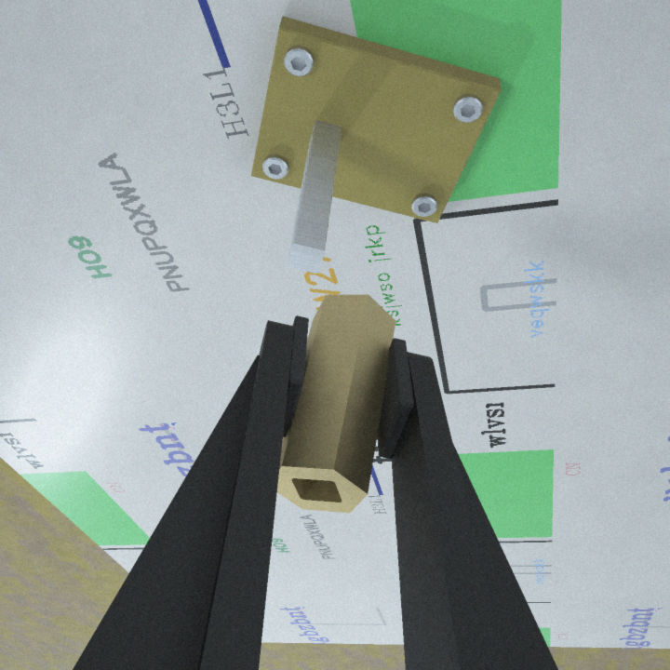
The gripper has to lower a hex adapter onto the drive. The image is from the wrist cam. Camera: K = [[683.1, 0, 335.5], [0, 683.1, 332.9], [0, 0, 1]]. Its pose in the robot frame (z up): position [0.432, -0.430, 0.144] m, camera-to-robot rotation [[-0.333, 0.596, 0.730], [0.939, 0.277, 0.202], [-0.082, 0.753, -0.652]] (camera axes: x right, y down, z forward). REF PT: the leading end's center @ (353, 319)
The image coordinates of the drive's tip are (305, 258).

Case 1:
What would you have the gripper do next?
Tilt the hex adapter's rear end 5 deg right, pivoting on its leading end. Turn it 25 deg clockwise, as seen from its rear end. Shift the hex adapter 10 mm left and 2 mm closer to the camera. Then guide it straight on.

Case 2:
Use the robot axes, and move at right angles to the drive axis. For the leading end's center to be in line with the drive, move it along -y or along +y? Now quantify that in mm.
-y, 11 mm

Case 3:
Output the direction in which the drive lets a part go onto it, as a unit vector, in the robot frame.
[0.00, 0.00, -1.00]

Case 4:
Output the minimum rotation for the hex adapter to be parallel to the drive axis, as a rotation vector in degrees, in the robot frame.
[-5, -3, 0]

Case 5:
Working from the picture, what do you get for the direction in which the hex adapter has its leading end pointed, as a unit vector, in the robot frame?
[-0.05, 0.08, -1.00]
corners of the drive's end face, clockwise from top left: (292, 243), (325, 250), (317, 273), (286, 266)
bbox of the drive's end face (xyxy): [286, 243, 325, 273]
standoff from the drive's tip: 12 mm
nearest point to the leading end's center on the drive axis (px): (297, 305)
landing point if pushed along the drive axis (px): (358, 272)
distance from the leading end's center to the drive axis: 11 mm
